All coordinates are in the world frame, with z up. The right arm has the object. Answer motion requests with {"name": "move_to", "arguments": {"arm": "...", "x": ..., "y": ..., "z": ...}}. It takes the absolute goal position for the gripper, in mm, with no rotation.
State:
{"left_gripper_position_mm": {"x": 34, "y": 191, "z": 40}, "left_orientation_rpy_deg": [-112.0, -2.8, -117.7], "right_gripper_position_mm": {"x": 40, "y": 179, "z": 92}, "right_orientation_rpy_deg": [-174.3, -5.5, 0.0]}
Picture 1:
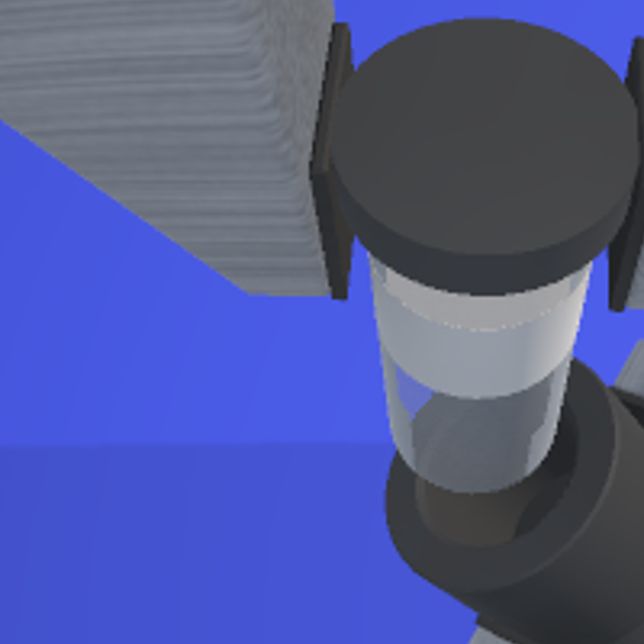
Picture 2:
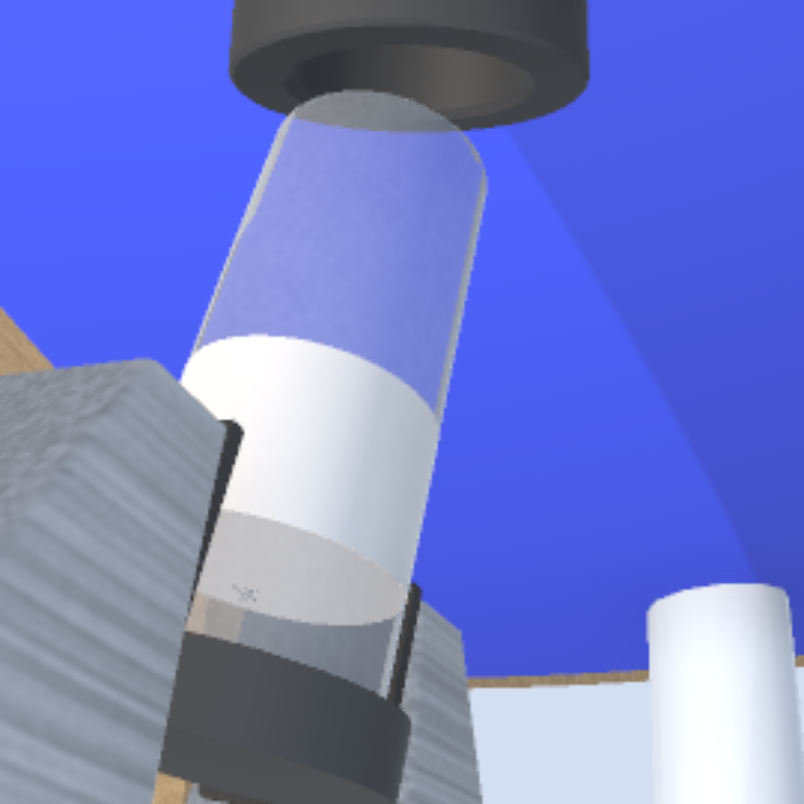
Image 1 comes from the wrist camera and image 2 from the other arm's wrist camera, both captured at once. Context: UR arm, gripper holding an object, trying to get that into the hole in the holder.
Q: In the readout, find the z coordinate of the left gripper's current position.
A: 40
